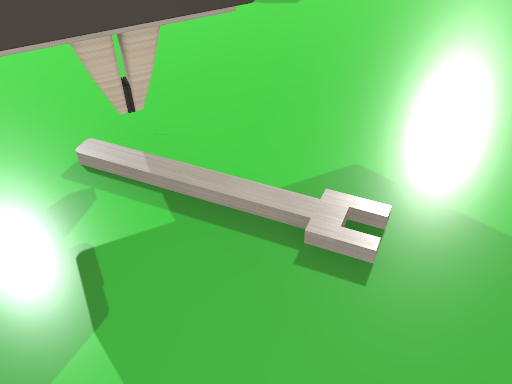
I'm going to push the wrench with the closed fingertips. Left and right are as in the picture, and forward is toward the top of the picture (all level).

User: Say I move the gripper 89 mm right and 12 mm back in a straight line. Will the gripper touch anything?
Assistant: No
